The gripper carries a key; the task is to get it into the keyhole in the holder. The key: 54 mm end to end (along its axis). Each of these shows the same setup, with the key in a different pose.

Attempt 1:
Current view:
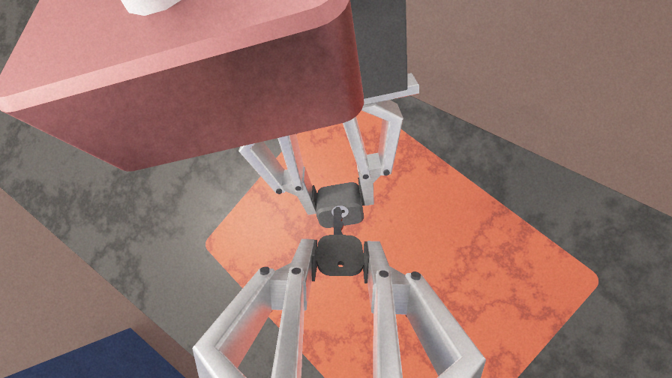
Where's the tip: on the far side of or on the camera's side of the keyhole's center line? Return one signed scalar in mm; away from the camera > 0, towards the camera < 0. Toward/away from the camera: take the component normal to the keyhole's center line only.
-12

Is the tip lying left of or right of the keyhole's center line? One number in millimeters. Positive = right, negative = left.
-1
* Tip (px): (338, 208)

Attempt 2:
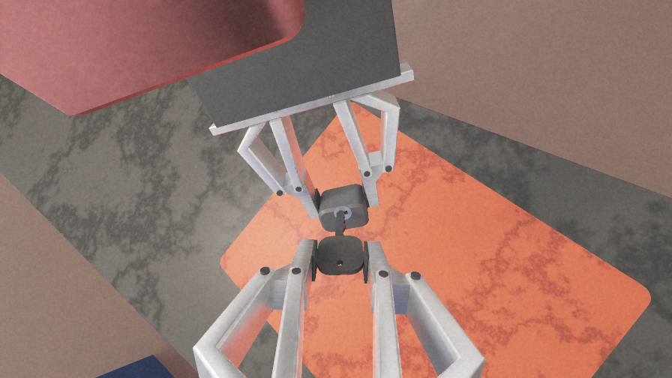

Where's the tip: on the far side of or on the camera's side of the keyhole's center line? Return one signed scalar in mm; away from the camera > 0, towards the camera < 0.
-3

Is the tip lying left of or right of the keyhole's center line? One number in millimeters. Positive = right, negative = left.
-1
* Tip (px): (341, 211)

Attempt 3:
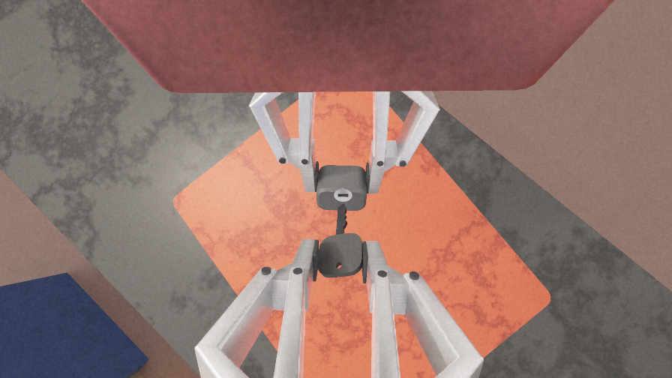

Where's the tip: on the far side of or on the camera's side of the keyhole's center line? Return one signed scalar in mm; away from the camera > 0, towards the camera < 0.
4

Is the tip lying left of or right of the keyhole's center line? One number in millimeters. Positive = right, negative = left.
0
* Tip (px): (343, 205)

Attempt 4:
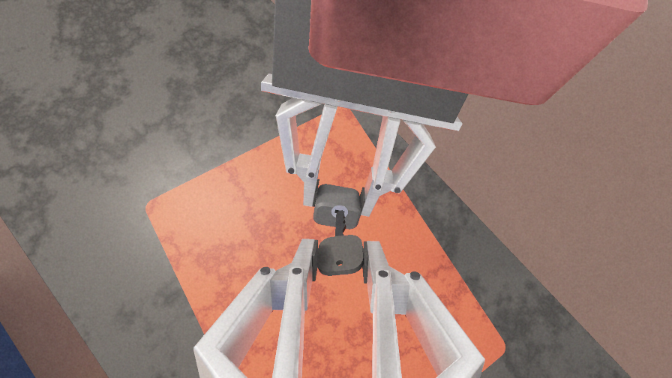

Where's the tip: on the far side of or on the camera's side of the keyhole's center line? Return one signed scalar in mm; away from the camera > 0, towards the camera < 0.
-8

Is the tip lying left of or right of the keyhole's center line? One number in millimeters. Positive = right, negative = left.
1
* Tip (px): (341, 211)

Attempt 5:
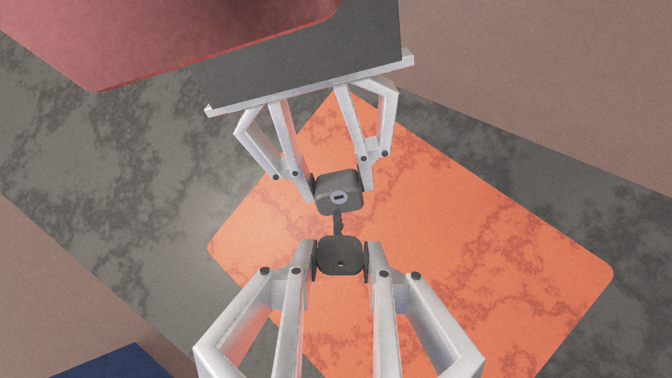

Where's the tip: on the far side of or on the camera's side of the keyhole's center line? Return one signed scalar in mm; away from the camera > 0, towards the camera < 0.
3

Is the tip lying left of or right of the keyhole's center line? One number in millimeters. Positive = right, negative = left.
-1
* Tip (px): (337, 209)

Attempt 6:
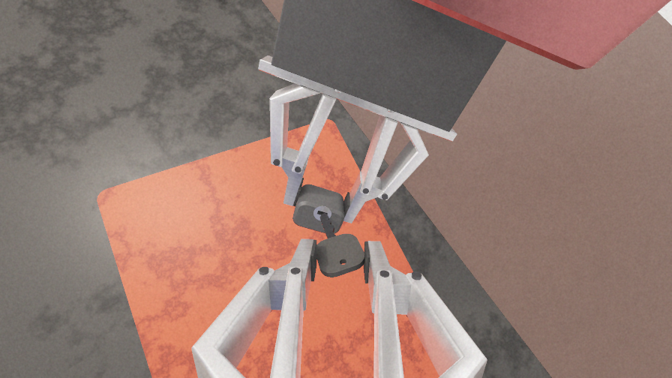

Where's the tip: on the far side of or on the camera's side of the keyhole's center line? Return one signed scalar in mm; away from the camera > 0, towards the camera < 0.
1

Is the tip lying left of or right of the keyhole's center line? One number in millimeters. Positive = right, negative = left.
1
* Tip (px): (323, 214)

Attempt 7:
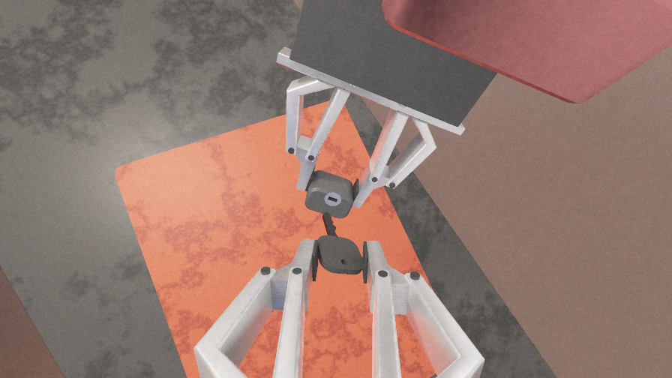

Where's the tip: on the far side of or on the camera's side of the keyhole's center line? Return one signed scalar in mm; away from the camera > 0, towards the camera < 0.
1

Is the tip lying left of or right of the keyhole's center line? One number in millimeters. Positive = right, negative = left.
-4
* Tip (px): (326, 213)

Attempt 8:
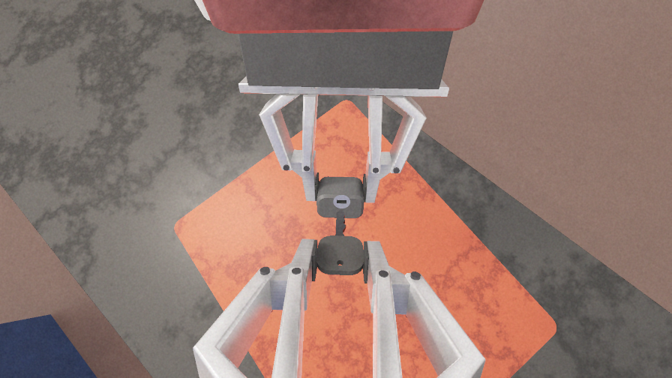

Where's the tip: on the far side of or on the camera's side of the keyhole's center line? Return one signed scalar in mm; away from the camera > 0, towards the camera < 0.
0

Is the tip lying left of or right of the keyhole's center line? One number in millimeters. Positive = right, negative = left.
0
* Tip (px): (341, 211)
